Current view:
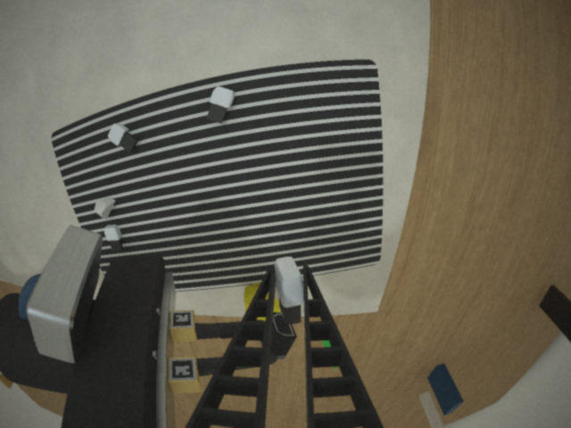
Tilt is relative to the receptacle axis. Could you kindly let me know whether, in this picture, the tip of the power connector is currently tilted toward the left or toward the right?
The tip is tilted toward the right.

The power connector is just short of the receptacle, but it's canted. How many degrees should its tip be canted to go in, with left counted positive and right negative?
+18°

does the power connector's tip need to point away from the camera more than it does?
no

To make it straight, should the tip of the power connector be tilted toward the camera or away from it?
The tip should be tilted 13° toward the camera.

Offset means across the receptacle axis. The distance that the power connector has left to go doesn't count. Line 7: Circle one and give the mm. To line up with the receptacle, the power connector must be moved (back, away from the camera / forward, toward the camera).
Back, away from the camera, 3.3 mm

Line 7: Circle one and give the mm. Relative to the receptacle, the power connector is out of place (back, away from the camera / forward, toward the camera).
Forward, toward the camera, 3.3 mm

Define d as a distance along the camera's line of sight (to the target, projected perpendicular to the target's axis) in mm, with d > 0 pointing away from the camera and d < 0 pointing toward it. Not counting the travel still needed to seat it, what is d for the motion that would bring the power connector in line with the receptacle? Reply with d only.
3.3

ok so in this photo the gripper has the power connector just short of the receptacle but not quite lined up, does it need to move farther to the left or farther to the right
farther to the left

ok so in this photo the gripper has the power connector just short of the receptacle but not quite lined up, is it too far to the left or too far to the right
too far to the right

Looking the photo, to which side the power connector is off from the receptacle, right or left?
Right
